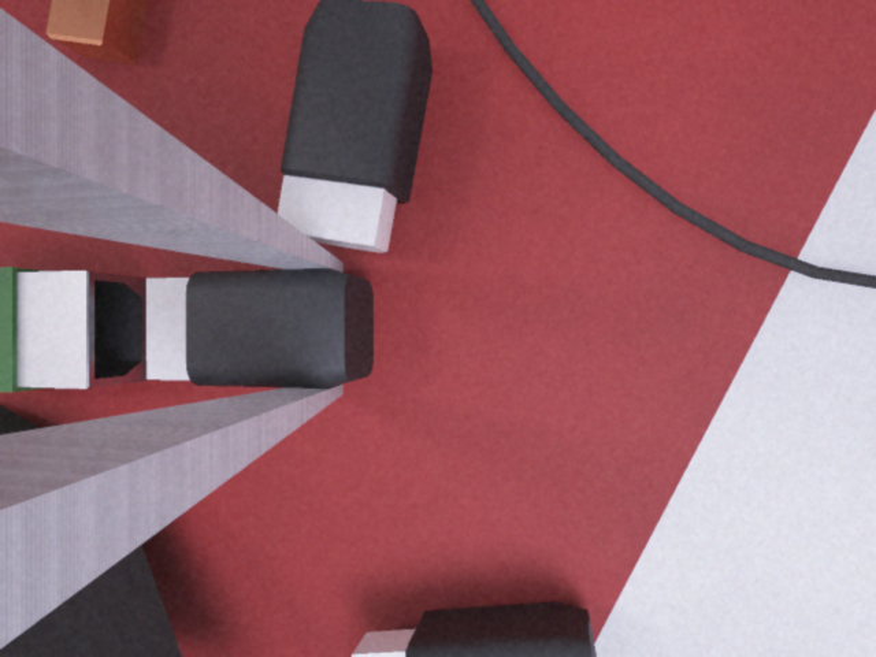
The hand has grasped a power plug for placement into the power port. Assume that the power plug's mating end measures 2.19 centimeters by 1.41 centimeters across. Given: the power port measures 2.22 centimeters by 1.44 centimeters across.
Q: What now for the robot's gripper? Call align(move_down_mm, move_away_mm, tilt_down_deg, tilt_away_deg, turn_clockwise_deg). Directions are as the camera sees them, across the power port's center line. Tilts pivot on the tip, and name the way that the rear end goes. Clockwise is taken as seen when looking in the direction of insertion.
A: align(0.1, 0.0, 0, 0, 0)
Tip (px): (168, 328)
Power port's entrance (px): (119, 329)
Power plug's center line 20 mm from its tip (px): (246, 328)
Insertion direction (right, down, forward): [-0.97, 0.00, 0.22]
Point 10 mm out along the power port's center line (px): (156, 329)
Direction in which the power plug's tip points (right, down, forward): [-0.97, 0.00, 0.22]
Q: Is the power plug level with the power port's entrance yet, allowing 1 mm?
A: No
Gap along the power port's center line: 13.2 mm
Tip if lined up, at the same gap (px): (168, 329)
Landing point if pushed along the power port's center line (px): (119, 328)
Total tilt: 0°
